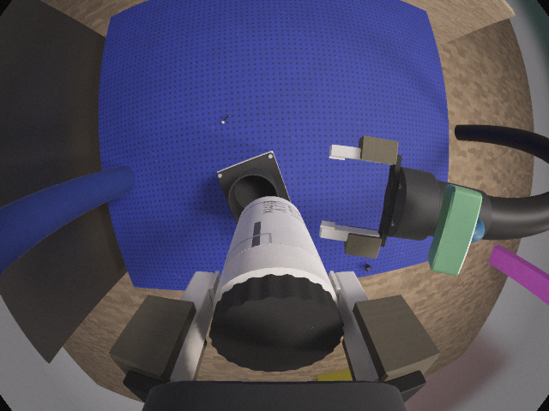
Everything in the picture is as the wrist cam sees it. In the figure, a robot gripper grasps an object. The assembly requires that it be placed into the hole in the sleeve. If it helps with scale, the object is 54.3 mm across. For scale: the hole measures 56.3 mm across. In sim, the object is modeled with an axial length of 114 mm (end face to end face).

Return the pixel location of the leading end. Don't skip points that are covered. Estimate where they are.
[270, 226]

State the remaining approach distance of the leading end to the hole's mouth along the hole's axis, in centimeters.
Hard to tell from nearly end-on: about 5.7 to 8.2 cm. A side view would help.

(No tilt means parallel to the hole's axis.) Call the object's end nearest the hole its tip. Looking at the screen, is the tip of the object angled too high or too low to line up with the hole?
Too high

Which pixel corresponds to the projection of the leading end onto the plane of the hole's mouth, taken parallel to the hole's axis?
[268, 205]

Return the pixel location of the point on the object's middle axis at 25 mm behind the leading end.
[271, 240]

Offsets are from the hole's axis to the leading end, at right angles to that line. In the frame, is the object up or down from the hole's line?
It's down from the line in the frame.

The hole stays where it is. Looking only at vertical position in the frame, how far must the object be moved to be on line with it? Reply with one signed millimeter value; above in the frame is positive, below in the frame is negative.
+7 mm

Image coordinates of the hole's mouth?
[253, 199]

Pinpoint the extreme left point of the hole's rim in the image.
[229, 199]
